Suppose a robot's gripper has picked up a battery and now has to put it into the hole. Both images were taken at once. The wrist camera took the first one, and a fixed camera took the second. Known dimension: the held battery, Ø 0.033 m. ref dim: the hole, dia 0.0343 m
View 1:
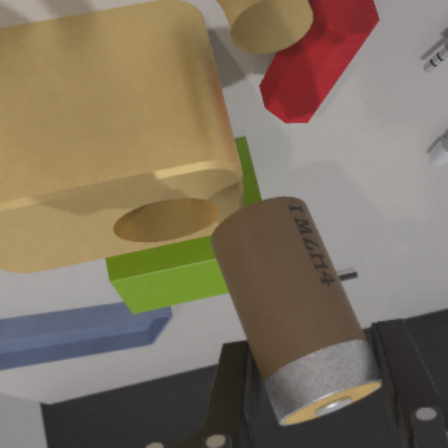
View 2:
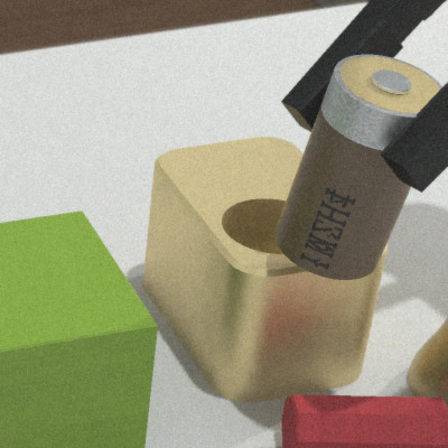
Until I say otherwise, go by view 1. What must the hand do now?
Swing the battery's tail end 7 degrees left and 6 degrees away from the camera, pivoting on its tip. Shift the battery 28.1 mm left and 2.0 mm away from the camera. Then guide it straight in.
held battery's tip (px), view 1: [259, 225]
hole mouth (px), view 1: [167, 221]
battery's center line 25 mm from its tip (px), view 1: [287, 294]
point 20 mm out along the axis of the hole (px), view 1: [180, 280]
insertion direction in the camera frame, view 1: [-0.24, -0.95, 0.21]
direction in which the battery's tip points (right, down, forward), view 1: [-0.36, -0.88, 0.30]
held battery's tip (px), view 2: [326, 247]
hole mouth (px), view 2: [273, 225]
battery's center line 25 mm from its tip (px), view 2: [351, 183]
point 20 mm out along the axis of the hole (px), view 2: [281, 174]
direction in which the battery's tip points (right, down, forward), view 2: [-0.13, 0.76, 0.63]
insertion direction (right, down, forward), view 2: [0.01, 0.82, 0.57]
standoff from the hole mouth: 8.9 mm
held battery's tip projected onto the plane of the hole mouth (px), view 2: [321, 270]
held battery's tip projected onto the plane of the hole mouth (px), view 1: [252, 200]
